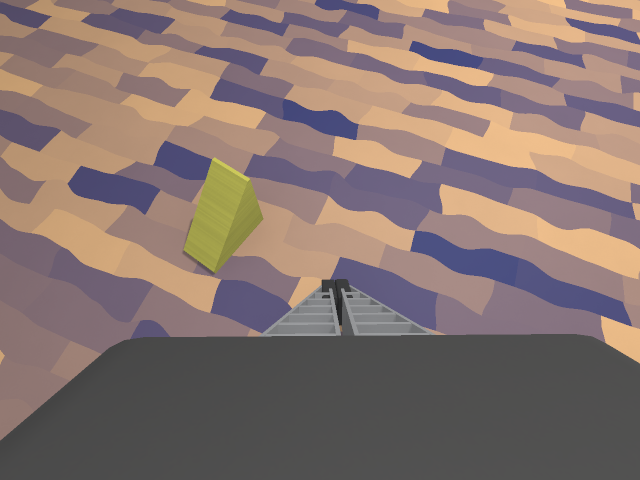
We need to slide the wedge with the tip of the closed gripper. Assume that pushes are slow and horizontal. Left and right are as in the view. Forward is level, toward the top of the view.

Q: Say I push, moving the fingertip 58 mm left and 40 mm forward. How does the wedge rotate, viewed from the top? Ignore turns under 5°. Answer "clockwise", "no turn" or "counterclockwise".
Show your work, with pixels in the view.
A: The push goes from (334, 291) to (237, 226).
In the view, it goes mostly left.
The center of mass is at (226, 215). Projected to the push's height, it's at (229, 222).
The push's line passes through the center of mass.
Pushing left, through the center of mass, slides it with almost no turn.
Answer: no turn
